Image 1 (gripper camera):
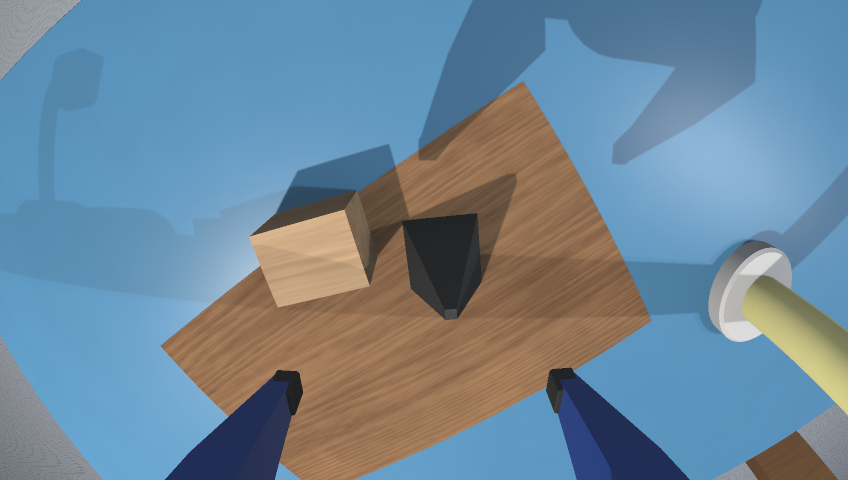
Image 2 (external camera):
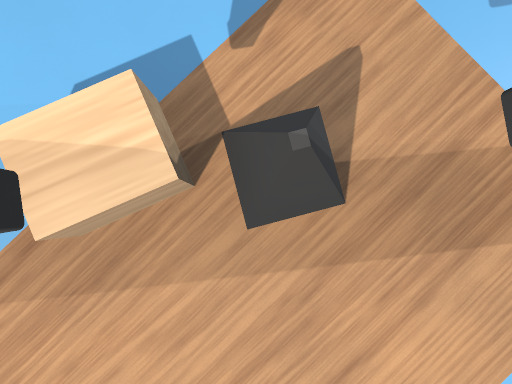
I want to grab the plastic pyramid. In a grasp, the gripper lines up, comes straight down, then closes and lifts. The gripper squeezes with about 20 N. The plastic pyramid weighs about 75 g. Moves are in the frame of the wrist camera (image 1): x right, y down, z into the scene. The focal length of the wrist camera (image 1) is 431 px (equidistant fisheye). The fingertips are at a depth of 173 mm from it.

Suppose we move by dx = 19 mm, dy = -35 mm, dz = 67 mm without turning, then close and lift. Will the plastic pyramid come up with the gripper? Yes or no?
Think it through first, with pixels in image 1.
Open fingertips: (364, 286) and (548, 284)
Their height above the table: 57 mm
Way in: clear.
The fingers overlap it by 31 mm from their tips.
Width at the pads: 21 mm
Once gripped, the pads press on it about 15° from head-on.
Weight: about 75 g
Center of mass: (444, 266), 1 mm horizontally from the middle of where it's gripped
The pads can hold that.
Answer: Yes
